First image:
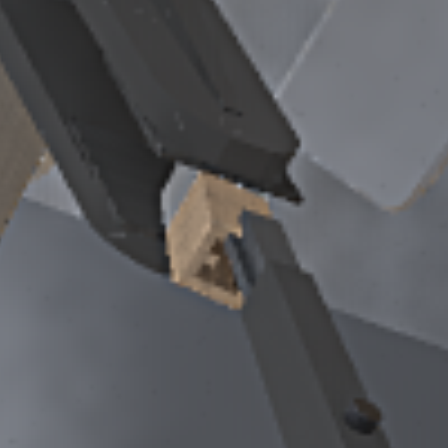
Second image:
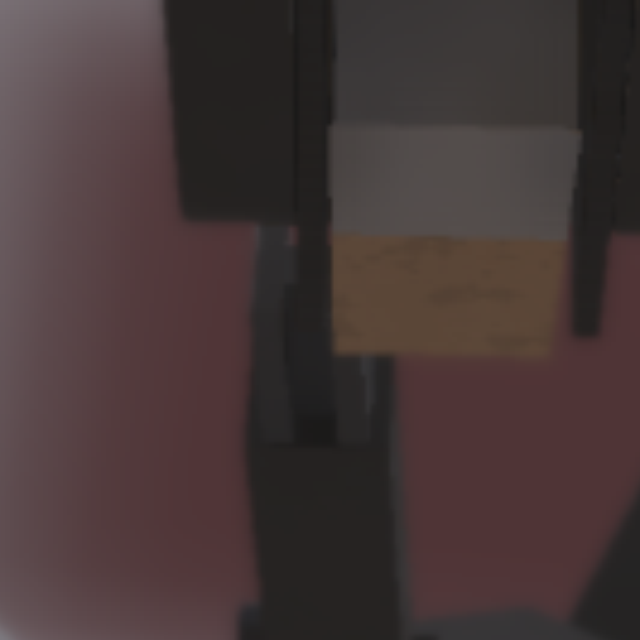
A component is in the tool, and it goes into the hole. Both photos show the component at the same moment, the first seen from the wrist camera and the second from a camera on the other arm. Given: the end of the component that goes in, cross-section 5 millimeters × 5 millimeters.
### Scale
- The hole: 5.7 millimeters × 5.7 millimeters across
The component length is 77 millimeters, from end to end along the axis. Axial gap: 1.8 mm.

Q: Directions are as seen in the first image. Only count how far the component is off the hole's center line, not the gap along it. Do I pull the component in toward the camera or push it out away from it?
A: Push it out away from the camera, 4.7 mm.

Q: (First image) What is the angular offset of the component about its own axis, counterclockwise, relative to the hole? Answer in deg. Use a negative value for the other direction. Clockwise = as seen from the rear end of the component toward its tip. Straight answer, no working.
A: 2

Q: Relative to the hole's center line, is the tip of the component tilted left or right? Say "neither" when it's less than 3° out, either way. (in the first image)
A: Left

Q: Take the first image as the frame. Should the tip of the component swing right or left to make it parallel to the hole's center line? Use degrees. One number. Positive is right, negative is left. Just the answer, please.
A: 4

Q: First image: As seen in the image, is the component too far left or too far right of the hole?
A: Too far right

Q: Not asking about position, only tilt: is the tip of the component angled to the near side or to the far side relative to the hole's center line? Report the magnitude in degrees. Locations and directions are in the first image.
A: Near side, 6°
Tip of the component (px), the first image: (251, 231)
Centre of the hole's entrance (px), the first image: (226, 266)
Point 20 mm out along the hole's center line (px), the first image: (245, 353)
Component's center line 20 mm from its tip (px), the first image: (290, 331)
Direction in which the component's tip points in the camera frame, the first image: [-0.16, -0.66, 0.74]
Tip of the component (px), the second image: (308, 264)
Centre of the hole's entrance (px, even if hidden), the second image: (443, 258)
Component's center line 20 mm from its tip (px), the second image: (325, 467)
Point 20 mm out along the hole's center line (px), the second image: (434, 413)
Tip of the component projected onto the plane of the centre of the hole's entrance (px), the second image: (307, 249)
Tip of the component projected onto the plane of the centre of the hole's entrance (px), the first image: (249, 224)

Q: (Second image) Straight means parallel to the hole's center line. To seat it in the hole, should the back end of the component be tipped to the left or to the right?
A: left

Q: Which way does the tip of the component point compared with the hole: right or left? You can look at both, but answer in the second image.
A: Left
